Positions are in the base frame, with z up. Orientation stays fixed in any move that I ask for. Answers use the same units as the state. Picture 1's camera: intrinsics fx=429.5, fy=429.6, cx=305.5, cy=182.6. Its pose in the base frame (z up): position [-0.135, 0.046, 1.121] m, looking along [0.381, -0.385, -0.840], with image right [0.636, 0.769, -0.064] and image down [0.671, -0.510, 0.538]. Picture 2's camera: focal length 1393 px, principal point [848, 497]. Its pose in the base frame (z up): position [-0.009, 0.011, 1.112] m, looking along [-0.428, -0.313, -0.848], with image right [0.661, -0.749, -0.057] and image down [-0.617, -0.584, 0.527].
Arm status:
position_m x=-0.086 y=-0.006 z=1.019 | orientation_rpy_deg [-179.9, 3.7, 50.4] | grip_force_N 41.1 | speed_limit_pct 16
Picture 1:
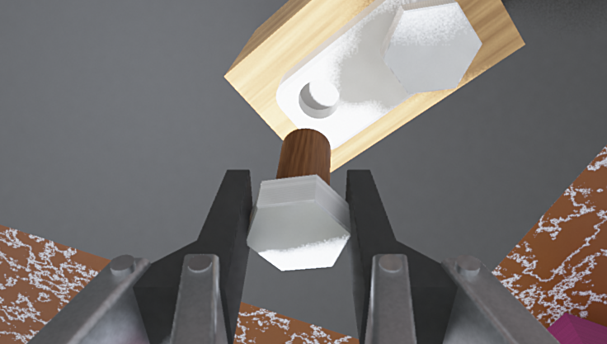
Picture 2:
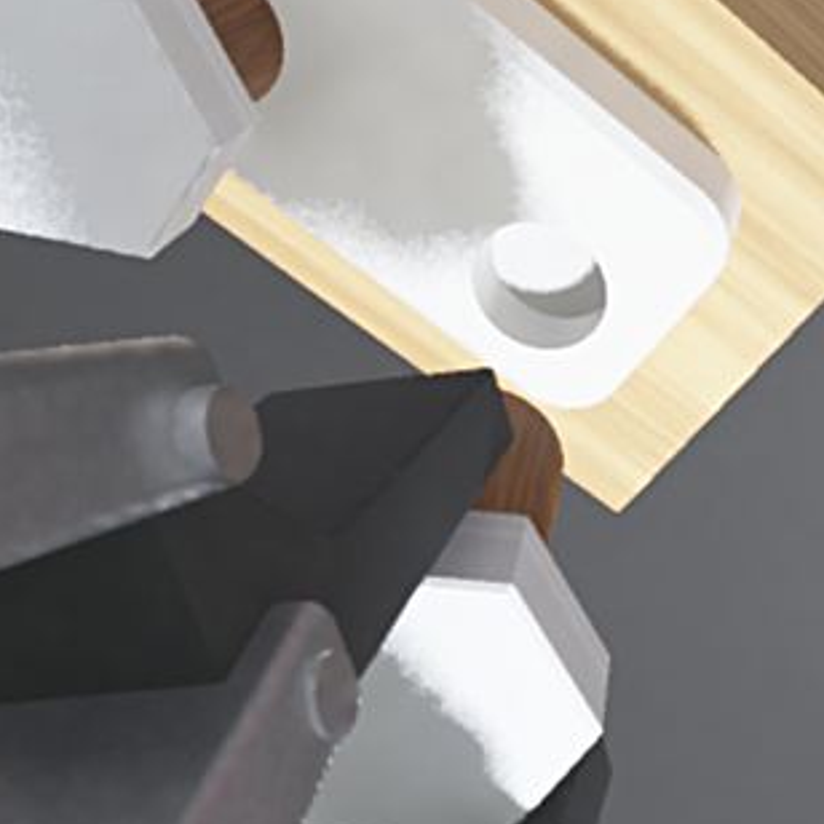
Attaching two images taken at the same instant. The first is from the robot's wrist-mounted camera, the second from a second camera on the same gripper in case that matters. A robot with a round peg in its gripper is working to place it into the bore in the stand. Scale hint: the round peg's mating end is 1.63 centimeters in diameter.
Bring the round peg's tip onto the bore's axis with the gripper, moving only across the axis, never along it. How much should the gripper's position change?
x=0.000 y=0.003 z=0.000
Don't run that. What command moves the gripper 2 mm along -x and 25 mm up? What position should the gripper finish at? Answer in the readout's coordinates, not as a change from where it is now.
x=-0.088 y=-0.006 z=1.044
